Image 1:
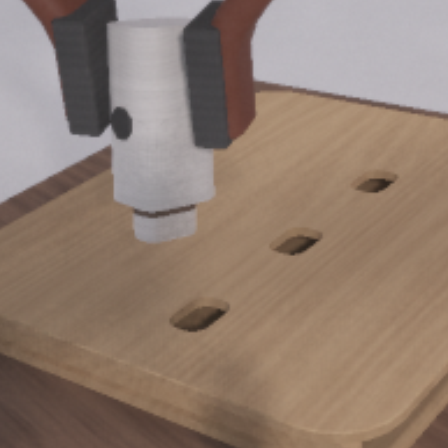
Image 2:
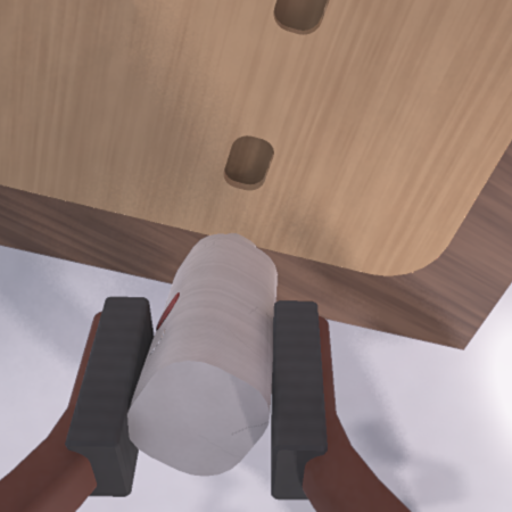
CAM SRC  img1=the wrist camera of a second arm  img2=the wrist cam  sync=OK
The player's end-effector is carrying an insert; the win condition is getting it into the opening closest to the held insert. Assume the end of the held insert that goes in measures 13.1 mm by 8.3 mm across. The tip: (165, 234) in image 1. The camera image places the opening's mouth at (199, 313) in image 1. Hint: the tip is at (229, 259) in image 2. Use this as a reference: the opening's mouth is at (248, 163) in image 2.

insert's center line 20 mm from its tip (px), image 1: (162, 142)
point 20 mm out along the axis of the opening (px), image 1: (193, 235)
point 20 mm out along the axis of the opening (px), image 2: (243, 215)
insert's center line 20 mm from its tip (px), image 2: (218, 316)
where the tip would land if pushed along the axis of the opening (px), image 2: (236, 193)
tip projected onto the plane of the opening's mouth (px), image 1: (174, 331)
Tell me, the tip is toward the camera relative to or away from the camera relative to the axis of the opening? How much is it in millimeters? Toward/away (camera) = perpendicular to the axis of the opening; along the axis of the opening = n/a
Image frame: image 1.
toward, 7 mm
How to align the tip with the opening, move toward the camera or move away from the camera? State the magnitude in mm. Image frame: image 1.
away, 7 mm
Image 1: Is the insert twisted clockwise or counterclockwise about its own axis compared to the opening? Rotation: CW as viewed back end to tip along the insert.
clockwise
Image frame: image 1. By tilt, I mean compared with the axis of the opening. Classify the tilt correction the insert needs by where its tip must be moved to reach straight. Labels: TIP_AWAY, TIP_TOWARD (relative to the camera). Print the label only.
TIP_AWAY
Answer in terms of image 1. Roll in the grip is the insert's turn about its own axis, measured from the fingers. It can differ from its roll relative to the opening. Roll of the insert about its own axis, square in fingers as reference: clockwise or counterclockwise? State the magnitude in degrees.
clockwise, 31°
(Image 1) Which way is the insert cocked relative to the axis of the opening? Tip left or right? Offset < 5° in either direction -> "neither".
neither
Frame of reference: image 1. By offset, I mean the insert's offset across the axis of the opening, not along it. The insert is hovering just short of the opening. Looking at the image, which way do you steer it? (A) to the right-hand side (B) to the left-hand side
A
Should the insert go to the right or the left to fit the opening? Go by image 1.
It should go to the right.
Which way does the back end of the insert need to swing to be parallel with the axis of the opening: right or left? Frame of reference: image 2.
right
